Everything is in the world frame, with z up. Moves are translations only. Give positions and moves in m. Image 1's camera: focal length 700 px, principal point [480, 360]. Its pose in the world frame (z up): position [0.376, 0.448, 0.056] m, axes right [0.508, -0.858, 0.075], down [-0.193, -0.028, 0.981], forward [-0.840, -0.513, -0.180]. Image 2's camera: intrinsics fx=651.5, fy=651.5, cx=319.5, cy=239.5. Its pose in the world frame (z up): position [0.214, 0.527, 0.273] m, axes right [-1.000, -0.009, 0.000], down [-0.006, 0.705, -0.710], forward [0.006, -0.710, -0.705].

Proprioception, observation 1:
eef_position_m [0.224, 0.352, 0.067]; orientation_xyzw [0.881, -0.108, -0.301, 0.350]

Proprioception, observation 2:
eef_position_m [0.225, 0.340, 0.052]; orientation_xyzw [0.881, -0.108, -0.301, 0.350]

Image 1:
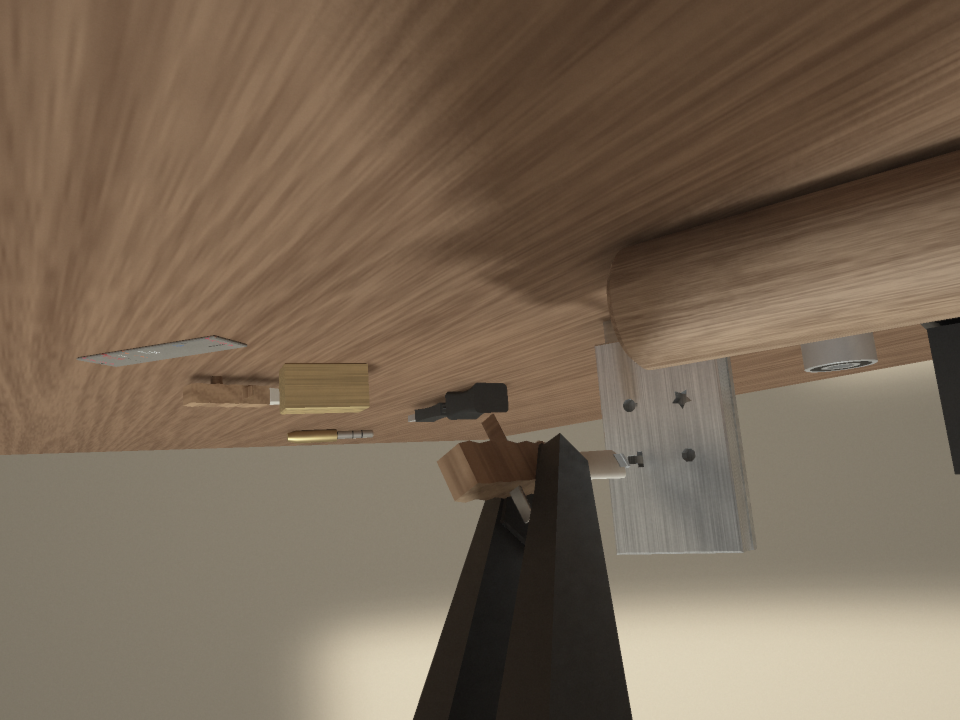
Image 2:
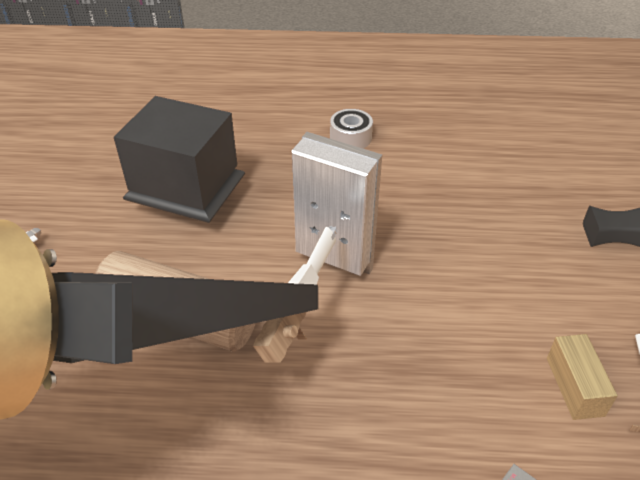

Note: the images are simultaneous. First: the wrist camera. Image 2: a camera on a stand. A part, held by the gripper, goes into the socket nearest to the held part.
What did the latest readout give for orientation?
[0.881, -0.108, -0.301, 0.350]
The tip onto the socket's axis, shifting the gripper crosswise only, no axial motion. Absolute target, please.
[0.225, 0.340, 0.051]
